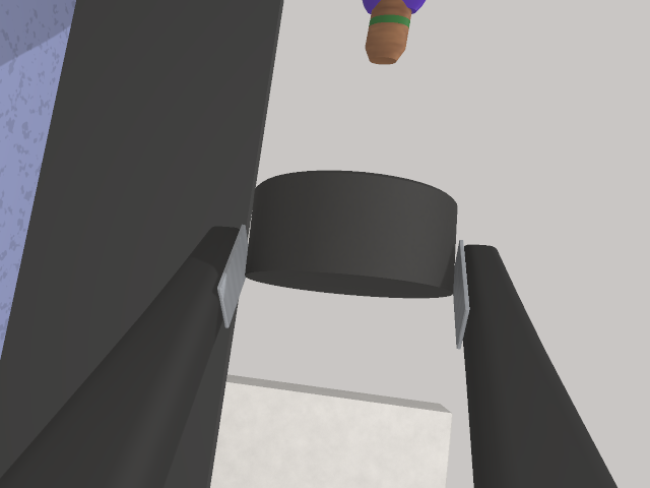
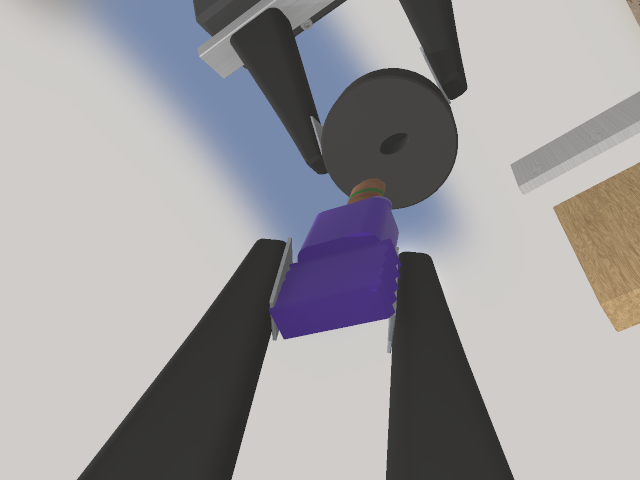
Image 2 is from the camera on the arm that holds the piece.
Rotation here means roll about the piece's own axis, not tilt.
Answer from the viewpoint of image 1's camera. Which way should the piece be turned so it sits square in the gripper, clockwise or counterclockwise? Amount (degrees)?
24° counterclockwise
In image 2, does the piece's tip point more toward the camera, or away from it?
away
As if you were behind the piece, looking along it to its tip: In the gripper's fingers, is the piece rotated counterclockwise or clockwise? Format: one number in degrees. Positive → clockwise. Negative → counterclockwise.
-24
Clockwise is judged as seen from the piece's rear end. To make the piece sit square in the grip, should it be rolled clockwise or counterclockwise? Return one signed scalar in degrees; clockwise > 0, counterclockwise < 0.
24
